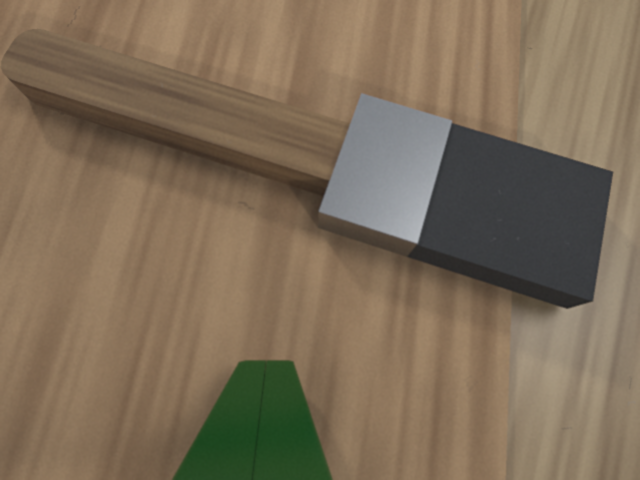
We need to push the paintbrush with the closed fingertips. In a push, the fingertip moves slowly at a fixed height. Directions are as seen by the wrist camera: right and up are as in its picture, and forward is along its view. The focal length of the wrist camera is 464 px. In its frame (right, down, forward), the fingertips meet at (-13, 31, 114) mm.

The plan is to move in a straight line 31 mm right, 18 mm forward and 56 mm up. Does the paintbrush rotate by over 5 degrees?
Yes

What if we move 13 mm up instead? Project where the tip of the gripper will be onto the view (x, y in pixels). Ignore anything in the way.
(267, 315)

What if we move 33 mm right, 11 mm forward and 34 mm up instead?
(393, 231)
